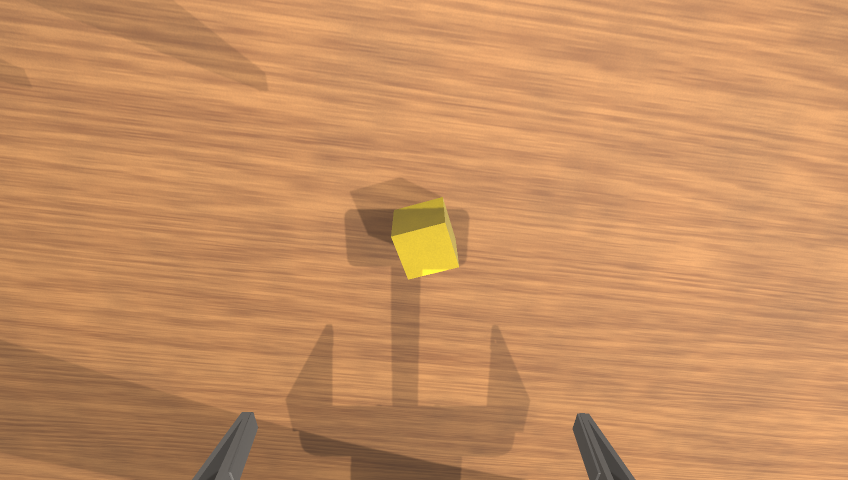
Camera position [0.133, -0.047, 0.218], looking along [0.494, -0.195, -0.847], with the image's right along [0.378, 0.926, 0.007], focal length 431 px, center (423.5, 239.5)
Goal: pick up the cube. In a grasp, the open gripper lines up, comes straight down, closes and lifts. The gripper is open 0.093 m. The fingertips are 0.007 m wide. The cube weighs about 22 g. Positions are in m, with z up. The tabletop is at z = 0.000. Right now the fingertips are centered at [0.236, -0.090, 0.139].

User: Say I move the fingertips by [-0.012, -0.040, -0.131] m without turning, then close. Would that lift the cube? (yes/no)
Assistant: no
